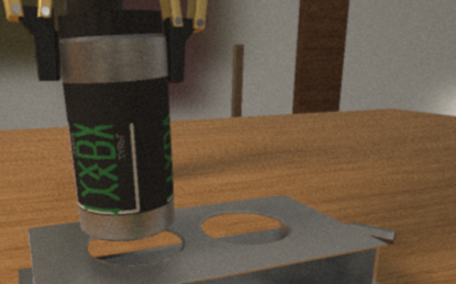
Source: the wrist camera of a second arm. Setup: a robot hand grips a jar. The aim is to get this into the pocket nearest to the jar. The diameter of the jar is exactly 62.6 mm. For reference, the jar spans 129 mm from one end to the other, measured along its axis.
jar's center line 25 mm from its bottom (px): x=125, y=186
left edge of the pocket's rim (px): x=87, y=244
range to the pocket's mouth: 29.2 cm
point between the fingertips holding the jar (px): x=114, y=81
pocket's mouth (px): x=135, y=242
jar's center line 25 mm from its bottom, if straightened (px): x=126, y=185
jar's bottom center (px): x=128, y=221
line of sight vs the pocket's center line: 66°
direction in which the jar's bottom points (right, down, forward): [0.06, 0.95, 0.30]
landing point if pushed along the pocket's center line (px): x=128, y=243
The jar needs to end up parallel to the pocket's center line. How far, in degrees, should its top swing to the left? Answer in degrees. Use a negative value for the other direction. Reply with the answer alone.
-3
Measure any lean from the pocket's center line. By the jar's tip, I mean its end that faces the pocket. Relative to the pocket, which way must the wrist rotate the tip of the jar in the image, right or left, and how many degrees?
Left, 3 degrees
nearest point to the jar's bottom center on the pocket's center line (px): x=134, y=221
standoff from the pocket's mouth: 15.5 mm
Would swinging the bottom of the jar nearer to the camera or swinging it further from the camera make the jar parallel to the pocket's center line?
nearer
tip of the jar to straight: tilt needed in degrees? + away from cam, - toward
-2°
